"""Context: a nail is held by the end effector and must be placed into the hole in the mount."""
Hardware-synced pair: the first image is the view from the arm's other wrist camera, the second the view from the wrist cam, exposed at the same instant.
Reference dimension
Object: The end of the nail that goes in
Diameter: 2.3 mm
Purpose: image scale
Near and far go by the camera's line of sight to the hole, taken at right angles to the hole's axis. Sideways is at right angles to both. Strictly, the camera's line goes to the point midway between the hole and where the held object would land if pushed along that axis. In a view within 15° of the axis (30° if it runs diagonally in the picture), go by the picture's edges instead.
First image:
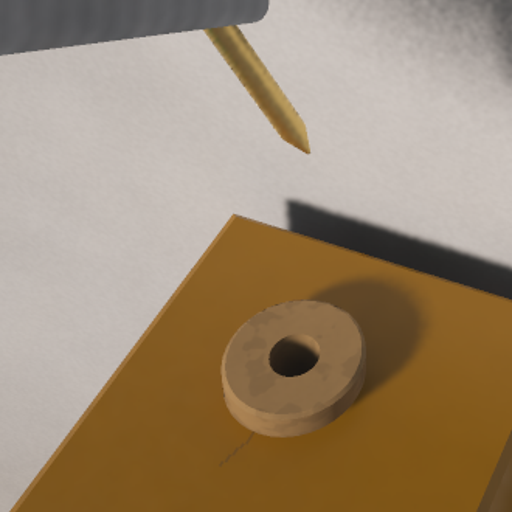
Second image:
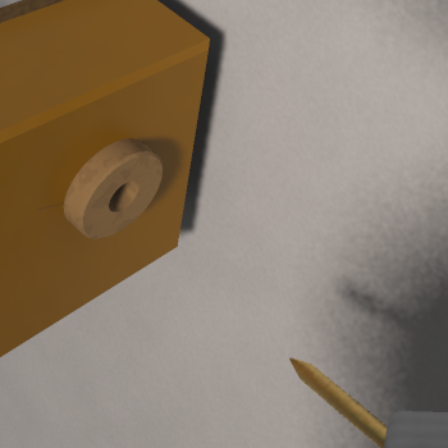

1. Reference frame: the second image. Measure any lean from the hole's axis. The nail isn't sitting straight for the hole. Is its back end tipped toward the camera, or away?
Toward
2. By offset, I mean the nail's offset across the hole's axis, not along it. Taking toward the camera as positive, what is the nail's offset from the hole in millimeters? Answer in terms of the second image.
-2.3 mm
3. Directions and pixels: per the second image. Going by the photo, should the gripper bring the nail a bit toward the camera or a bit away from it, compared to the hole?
A bit toward the camera, 2.3 mm.
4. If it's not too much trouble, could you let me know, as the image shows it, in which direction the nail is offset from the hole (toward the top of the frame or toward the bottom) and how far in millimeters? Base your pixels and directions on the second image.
Toward the bottom of the frame, 1.4 mm
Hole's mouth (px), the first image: (294, 355)
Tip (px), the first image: (308, 153)
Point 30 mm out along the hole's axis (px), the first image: (281, 168)
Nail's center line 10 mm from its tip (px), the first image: (259, 83)
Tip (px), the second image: (290, 358)
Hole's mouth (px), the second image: (124, 196)
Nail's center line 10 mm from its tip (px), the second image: (339, 400)
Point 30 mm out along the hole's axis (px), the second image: (275, 330)
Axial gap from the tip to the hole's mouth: 33.1 mm
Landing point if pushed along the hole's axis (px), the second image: (123, 210)
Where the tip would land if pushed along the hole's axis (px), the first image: (319, 361)
